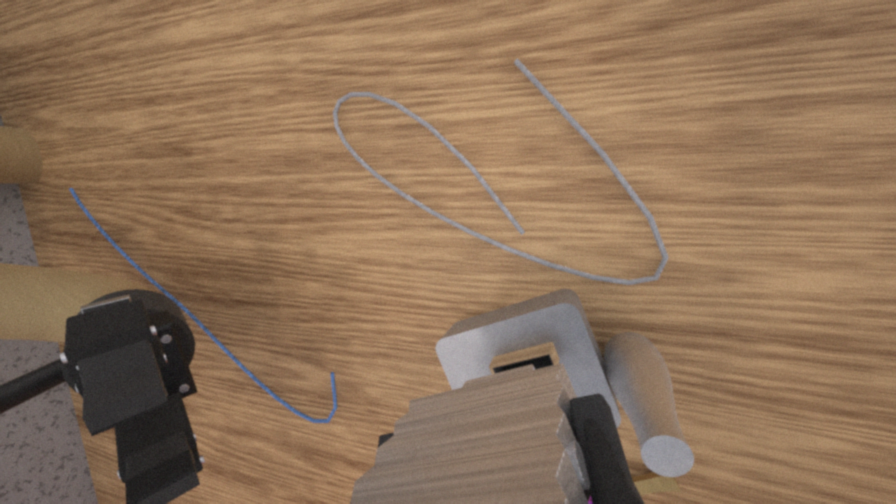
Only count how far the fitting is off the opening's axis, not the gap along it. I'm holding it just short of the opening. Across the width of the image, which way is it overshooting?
To the left.

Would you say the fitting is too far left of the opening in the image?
Yes

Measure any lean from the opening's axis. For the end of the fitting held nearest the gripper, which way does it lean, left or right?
right

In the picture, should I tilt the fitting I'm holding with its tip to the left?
No

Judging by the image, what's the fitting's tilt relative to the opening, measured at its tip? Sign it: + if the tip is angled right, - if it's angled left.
-3°

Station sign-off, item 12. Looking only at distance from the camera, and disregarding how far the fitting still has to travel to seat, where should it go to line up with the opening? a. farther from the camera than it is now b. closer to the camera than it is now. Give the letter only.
a

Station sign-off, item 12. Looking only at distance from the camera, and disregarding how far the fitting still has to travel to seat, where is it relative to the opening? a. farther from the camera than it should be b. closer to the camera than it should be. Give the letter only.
b
